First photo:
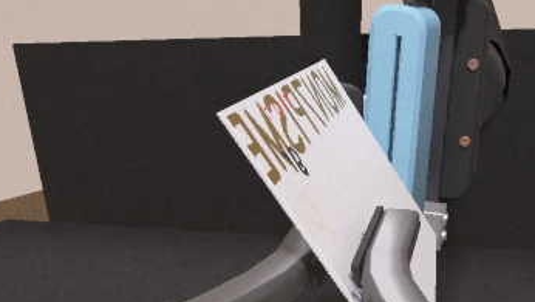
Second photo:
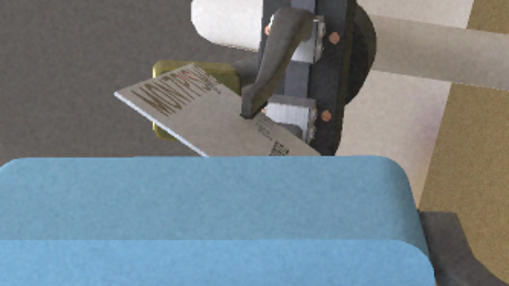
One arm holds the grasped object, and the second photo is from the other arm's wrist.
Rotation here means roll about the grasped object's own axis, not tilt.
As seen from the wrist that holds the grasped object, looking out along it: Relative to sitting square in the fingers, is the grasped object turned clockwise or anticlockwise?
Anticlockwise
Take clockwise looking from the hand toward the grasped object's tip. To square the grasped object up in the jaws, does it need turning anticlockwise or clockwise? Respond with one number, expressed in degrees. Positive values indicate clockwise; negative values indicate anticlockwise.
+30
